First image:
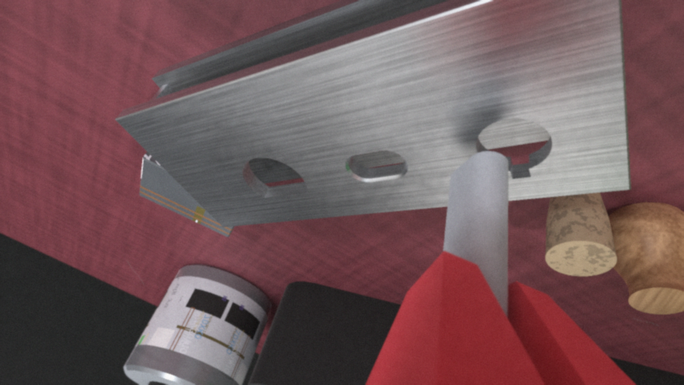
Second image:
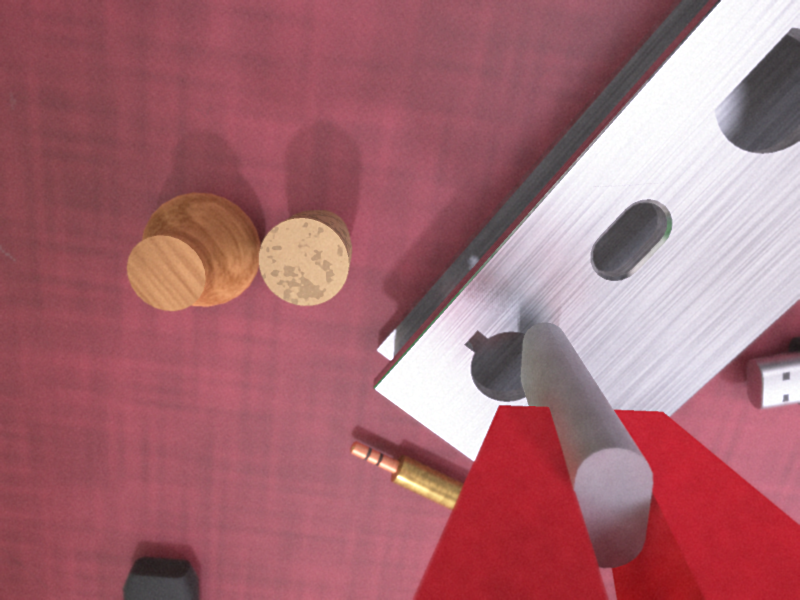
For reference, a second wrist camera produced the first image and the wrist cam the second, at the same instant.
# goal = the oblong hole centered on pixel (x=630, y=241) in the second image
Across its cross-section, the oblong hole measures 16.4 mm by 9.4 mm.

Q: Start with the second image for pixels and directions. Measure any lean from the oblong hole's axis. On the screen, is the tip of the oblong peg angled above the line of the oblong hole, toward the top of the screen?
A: No
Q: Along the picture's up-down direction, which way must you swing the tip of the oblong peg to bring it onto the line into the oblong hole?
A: Upward
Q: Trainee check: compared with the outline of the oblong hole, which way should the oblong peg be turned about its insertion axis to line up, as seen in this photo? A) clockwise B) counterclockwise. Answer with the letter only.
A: A
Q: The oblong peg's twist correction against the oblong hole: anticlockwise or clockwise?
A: The twist correction is clockwise.
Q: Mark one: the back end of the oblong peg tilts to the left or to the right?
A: left
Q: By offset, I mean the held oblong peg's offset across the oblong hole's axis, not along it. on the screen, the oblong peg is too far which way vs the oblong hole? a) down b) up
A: a
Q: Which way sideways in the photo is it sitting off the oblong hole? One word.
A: left
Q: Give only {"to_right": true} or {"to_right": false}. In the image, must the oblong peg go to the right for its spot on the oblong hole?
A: {"to_right": true}
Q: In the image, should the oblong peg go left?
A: No
